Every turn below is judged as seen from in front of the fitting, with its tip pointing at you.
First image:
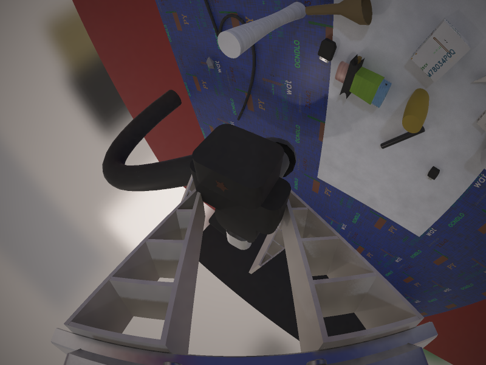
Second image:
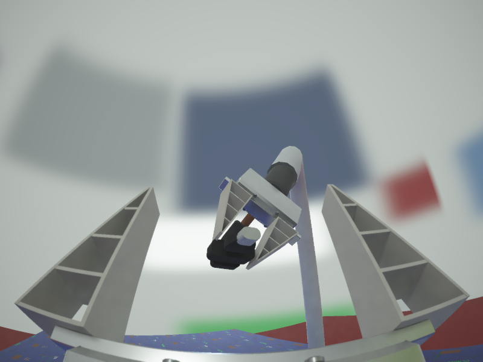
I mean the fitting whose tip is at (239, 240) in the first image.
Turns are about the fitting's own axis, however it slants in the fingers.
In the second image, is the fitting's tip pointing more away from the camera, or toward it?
toward

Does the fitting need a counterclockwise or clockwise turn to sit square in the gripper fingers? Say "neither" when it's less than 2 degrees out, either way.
clockwise

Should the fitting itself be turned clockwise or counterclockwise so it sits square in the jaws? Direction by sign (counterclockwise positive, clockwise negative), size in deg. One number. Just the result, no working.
-32
